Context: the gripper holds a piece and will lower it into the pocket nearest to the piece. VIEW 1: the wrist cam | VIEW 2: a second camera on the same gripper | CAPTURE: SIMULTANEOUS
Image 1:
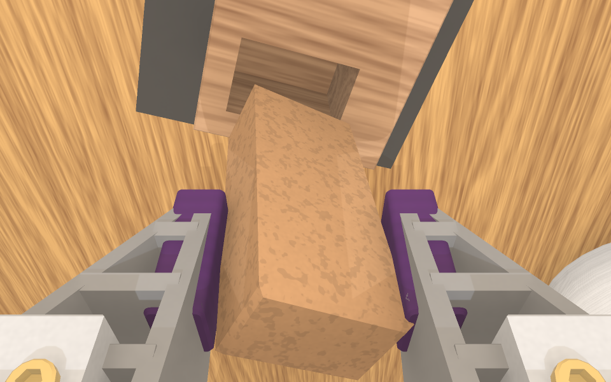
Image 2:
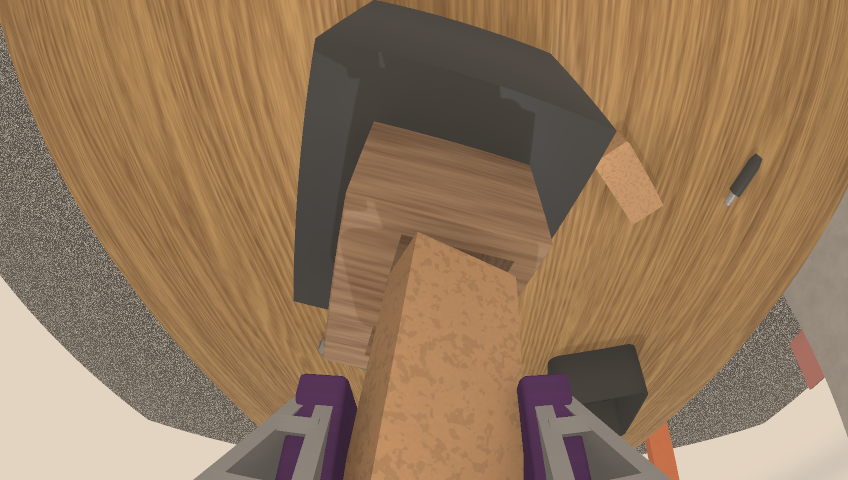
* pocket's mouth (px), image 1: x=291, y=90
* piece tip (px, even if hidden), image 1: x=288, y=129
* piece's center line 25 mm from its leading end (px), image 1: x=297, y=196
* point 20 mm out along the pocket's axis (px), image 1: x=293, y=135
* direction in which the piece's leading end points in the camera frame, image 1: [-0.09, -0.63, 0.77]
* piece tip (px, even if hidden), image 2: x=451, y=272
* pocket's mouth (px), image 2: x=447, y=274
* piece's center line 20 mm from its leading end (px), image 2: x=445, y=348
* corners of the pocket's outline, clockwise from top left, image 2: x=401, y=234, x=514, y=261, x=485, y=307, x=385, y=286
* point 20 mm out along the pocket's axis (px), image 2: x=445, y=343
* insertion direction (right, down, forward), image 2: [0.06, -0.67, 0.74]
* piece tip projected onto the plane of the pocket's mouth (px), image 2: x=451, y=254
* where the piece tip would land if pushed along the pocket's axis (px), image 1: x=288, y=116

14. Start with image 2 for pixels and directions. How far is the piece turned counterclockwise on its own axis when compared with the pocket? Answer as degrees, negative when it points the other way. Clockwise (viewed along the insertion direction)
-11

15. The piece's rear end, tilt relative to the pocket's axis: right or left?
left

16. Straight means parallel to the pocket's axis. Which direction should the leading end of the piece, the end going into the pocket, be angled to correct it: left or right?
left

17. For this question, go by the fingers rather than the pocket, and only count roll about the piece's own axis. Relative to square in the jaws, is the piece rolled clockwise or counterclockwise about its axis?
clockwise

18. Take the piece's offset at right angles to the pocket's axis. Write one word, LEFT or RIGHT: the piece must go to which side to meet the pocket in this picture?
LEFT

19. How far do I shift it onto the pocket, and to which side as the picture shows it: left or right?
0.9 mm to the left

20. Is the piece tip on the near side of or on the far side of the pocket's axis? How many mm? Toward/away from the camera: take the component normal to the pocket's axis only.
near side, 7.0 mm

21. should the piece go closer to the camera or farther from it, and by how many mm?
farther from the camera, 7.0 mm

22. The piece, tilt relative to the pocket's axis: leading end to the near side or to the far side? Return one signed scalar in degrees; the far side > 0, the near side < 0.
1
